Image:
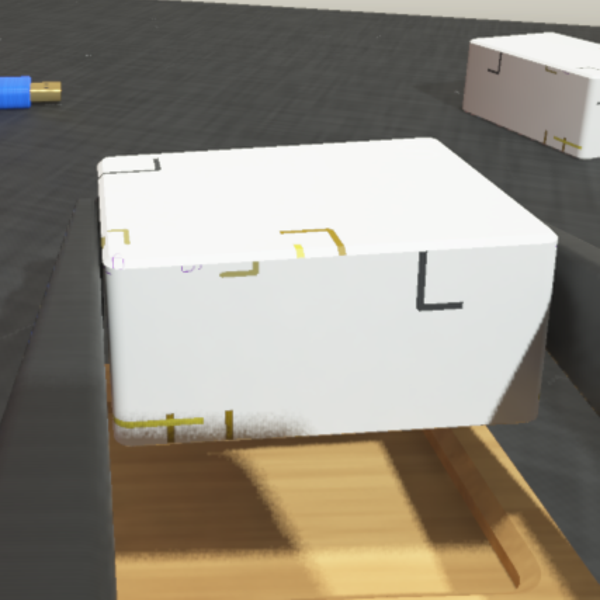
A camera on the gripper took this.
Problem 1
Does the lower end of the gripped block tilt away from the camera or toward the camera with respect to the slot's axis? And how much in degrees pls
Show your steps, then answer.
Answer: If it were straight, the gripped block would be seen about 57° from end-on
It's seen about 56° from end-on
Its top leans 57 - 56 = 1° toward the camera, so its lower end points away from the camera
=> Away, 1°

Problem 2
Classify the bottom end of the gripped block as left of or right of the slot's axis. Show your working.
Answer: Lower end at [293, 355], slot at [263, 471]
Gap along the axis ≈ 12.4 mm
Pushed straight in, it lands at [289, 425]
Its miss has a component of 23.4 px right
Scale that way ≈ 6.97 px/mm
Offset = 23.4 / 6.97 = 3.4 mm
=> Right

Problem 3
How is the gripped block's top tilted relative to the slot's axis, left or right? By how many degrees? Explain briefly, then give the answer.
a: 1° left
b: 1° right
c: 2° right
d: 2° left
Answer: Lower end at [293, 355]
20 mm back along its center line: [294, 234]
If it were straight, that would be at [300, 233]
The difference has a component of 5.5 px left
At about 7.23 px/mm, that's 5.5 / 7.23 = 0.8 mm
Its top leans asin(0.8 / 20) = 2° that way, so its lower end points right
=> d

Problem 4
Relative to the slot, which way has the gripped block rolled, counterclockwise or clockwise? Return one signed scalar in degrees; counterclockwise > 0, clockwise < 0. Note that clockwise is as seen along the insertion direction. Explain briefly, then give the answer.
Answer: Across its lower end, its midline runs from [115, 366] to [471, 344]
Matched to the slot, that would run from [115, 366] to [471, 344]
So it's rolled about 0°
=> 0

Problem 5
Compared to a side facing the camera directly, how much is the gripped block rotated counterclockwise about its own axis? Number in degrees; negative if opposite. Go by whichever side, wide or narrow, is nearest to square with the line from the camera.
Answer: 15

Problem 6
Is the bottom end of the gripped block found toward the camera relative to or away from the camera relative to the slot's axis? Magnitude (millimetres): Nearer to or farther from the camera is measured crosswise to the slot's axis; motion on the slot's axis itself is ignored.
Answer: Away, 10.8 mm

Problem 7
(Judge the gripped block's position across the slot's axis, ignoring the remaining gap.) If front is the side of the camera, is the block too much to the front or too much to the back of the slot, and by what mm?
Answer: Too much to the back, 10.8 mm.

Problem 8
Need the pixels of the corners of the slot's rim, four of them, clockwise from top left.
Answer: [67, 392], [409, 383], [532, 578], [62, 592]

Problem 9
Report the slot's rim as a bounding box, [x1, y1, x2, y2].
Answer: [62, 383, 532, 592]

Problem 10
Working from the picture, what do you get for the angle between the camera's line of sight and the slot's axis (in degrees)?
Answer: 49°
